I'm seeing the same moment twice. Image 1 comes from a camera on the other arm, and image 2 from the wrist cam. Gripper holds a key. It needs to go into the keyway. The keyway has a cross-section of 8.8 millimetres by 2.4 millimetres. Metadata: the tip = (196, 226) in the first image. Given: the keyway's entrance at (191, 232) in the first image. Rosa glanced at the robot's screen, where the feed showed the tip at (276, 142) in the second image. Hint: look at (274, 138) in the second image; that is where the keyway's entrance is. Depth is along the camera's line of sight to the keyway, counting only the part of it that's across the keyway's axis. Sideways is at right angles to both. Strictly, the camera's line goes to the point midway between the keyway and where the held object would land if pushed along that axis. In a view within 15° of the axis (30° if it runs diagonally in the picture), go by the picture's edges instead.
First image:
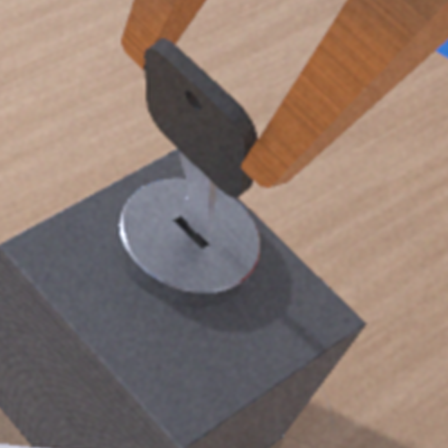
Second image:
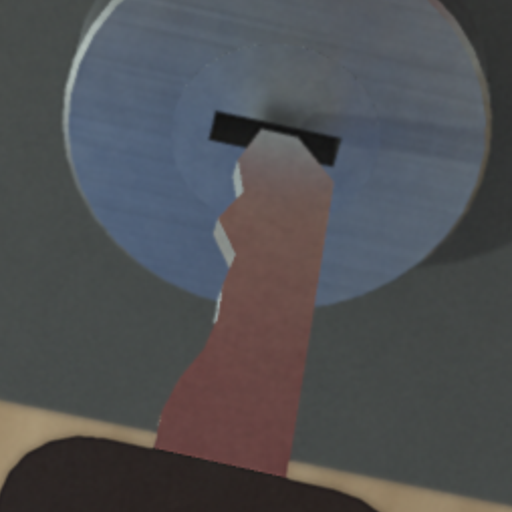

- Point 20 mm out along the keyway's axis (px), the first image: (221, 166)
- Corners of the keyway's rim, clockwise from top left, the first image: (172, 220), (181, 215), (209, 244), (201, 249)
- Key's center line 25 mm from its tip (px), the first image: (197, 162)
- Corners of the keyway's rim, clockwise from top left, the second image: (215, 110), (342, 137), (333, 167), (208, 139)
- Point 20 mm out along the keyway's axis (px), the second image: (260, 304)
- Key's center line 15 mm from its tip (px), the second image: (244, 321)
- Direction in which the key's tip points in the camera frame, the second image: [0.16, -0.85, 0.50]
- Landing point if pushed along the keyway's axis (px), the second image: (278, 129)
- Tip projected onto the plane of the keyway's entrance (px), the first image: (193, 231)
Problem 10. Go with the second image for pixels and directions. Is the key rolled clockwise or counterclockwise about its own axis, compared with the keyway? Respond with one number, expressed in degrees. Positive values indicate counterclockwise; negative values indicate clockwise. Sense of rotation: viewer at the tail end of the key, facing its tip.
0
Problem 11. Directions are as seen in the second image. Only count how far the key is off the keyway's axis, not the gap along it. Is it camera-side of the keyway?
Yes.
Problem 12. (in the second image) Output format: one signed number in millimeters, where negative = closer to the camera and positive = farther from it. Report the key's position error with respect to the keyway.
-1
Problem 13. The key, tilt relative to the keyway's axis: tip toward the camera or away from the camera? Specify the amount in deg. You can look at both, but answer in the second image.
20° toward
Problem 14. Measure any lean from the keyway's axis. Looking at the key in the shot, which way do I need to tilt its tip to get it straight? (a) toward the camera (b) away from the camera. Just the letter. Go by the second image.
b
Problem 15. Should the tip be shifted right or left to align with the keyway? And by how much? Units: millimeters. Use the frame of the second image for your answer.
0 mm
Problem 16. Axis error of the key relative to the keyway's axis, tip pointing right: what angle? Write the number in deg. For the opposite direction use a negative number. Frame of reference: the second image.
4
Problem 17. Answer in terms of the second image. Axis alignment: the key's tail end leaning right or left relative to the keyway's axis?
Left
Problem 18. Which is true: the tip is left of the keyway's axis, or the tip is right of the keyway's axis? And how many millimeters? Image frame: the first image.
0 mm
